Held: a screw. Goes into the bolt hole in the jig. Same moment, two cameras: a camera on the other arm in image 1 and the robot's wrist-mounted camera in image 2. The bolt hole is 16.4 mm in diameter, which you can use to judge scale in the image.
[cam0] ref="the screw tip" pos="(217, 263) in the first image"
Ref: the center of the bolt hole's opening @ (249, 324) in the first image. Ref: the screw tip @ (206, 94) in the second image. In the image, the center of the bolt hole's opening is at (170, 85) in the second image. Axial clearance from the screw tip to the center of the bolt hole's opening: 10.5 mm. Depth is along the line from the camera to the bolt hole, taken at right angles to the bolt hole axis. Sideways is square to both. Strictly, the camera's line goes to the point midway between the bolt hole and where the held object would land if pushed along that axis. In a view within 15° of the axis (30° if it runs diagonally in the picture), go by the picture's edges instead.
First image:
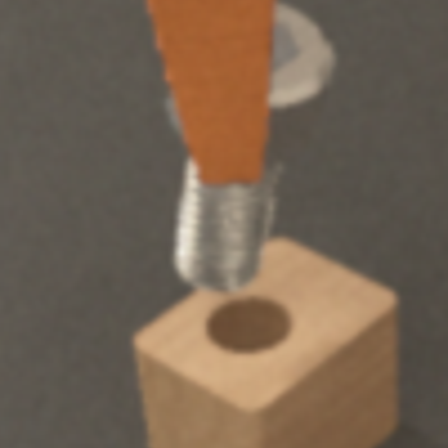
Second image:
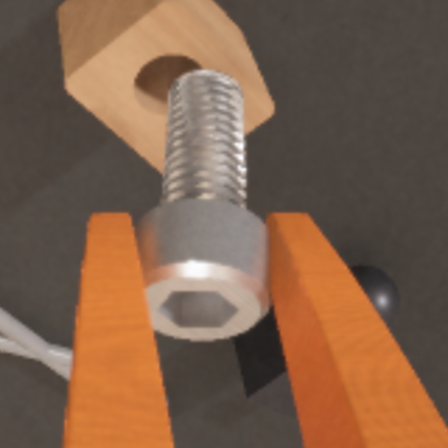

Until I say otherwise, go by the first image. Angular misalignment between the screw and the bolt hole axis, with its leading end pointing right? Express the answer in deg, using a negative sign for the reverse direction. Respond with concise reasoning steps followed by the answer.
Leading end at (217, 263)
10 mm back along its center line: (224, 225)
If it were straight, that would be at (212, 218)
The difference has a component of 10.8 px right
At about 5.66 px/mm, that's 10.8 / 5.66 = 1.9 mm
Its back end leans asin(1.9 / 10) = 11° that way, so its leading end points left
Final answer: -11
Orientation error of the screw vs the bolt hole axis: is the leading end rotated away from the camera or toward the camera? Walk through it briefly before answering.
If it were straight, the screw would be seen about 53° from end-on
It's seen about 43° from end-on
Its back end leans 53 - 43 = 10° toward the camera, so its leading end points away from the camera
Final answer: away
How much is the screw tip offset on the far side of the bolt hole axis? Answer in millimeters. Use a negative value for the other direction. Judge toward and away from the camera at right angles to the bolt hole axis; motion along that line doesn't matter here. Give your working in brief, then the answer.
The first image: leading end at (217, 263), bolt hole at (249, 324)
The second image: leading end at (206, 94), bolt hole at (170, 85)
Let g be the gap along the axis, d the offset away from the first image's camera, and s the offset to the right in the first image
s ≈ -4.7 mm
In the first image it looks 11.6 mm out along the axis: 0.77 g + 0.64 d + 0.01 s = 11.6
In the second image it looks 6.7 mm across the axis (right is positive): 0.95 d - 0.31 s = 6.7
Solving: g = 10.5 mm, d = 5.5 mm
Final answer: 5.5
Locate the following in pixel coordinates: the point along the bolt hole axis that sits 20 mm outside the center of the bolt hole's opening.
(241, 236)
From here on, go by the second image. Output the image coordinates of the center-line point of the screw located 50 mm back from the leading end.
(197, 305)
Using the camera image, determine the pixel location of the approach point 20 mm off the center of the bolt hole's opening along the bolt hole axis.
(185, 142)
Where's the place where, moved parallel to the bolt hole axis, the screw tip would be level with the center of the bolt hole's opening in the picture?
(196, 67)
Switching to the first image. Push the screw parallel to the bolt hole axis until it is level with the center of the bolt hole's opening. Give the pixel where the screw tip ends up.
(221, 308)
